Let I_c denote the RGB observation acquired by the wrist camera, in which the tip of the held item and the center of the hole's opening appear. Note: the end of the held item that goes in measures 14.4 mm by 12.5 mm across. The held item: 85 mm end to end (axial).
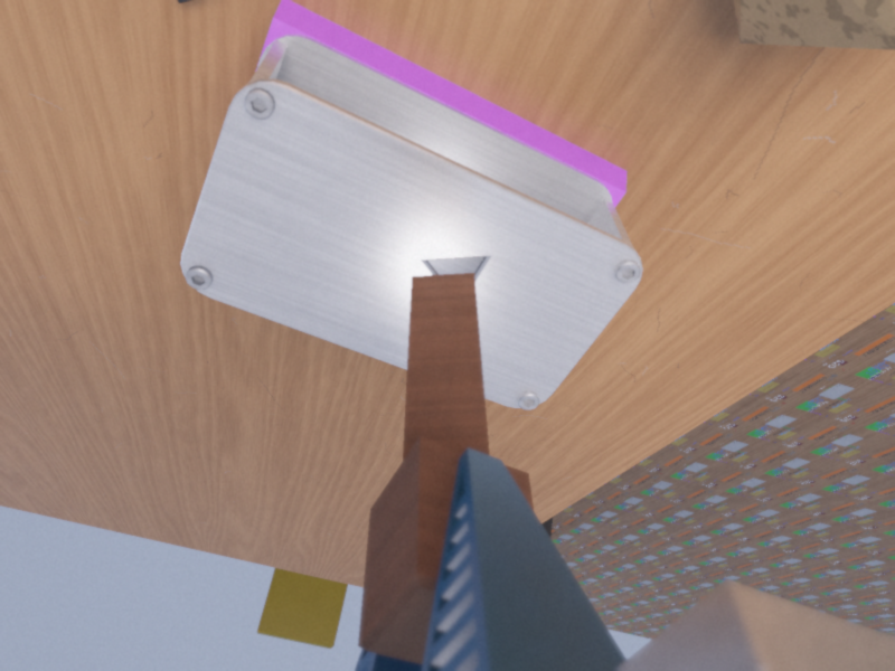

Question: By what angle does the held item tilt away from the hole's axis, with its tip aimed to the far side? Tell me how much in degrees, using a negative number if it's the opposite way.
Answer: -1
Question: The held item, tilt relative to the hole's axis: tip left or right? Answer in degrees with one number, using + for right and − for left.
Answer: +1
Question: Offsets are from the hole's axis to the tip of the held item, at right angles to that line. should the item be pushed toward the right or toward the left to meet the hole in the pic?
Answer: toward the right
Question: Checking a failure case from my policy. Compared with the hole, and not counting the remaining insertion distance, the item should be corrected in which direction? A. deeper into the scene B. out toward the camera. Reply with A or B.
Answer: A
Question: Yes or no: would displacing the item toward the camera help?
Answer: No
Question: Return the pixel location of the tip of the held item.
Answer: (444, 289)
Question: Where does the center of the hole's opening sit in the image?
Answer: (456, 275)
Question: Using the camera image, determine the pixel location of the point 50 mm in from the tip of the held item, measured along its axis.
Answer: (447, 448)
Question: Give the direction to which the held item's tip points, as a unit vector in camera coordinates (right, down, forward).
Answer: [-0.01, -0.61, 0.79]
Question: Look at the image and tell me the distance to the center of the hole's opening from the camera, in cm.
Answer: 17.1 cm
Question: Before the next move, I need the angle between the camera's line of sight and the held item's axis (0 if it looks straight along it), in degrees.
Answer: 34°
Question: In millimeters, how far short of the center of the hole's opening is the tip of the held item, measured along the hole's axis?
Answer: 7.8 mm
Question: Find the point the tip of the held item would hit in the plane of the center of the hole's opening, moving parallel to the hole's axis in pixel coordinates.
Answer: (443, 271)
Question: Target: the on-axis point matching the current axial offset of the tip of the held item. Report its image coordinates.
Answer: (458, 292)
